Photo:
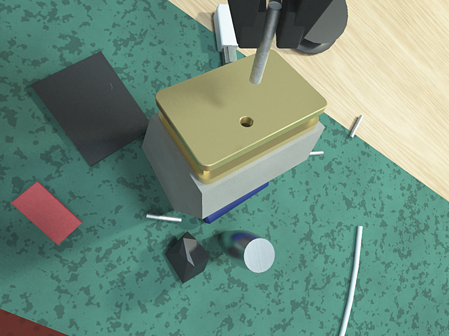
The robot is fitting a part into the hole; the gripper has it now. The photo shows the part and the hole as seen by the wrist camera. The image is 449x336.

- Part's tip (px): [254, 80]
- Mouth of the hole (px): [246, 121]
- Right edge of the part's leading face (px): [260, 82]
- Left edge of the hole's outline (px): [240, 120]
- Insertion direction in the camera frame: [-0.06, 0.51, 0.86]
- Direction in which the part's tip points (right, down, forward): [-0.12, 0.49, 0.86]
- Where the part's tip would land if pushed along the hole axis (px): [246, 121]
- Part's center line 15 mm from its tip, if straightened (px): [261, 46]
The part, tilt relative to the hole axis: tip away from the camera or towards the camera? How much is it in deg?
0.3° away
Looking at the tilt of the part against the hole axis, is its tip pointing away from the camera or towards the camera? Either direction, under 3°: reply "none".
none
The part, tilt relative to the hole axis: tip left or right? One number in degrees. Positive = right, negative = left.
-3.2
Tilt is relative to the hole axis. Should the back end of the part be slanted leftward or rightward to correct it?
It should be slanted leftward.
